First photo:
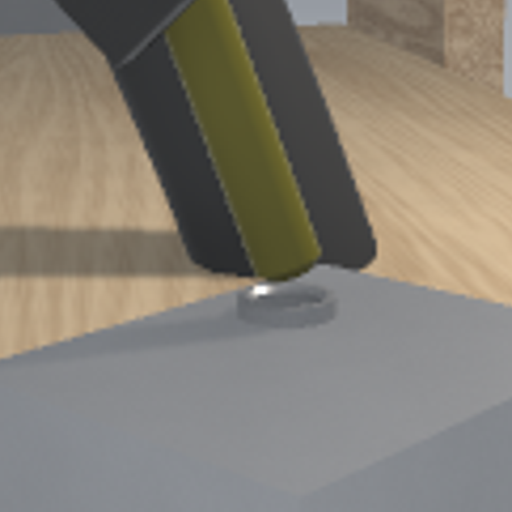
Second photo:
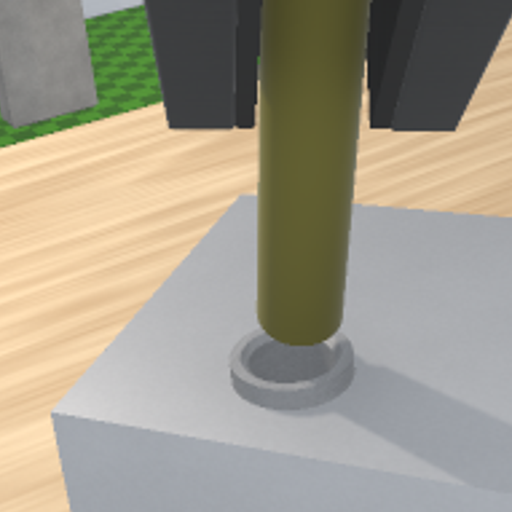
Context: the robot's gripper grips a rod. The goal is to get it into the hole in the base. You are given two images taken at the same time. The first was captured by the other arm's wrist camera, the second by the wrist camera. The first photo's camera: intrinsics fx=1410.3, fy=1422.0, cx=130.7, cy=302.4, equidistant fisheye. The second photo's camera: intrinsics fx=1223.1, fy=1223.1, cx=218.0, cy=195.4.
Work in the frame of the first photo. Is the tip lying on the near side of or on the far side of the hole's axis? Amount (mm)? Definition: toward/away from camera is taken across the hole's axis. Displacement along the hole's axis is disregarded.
near side, 2.0 mm
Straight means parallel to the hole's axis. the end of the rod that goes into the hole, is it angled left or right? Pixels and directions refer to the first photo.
right
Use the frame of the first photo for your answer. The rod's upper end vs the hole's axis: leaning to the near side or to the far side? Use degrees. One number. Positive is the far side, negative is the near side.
1
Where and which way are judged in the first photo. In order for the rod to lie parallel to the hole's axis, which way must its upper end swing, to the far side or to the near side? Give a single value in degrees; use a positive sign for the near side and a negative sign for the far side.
1
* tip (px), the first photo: [291, 274]
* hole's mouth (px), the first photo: [286, 295]
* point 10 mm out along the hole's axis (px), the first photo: [286, 239]
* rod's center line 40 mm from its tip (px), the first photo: [210, 56]
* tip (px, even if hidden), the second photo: [299, 321]
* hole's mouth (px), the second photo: [290, 354]
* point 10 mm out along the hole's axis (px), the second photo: [284, 293]
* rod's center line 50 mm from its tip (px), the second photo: [313, 38]
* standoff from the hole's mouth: 4.4 mm
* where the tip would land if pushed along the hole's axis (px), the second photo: [301, 347]
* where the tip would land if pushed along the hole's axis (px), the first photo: [291, 298]
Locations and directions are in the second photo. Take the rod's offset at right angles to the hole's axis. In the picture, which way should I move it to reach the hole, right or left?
left
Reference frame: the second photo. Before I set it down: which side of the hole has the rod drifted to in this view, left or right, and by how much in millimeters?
Right, 1.6 millimeters
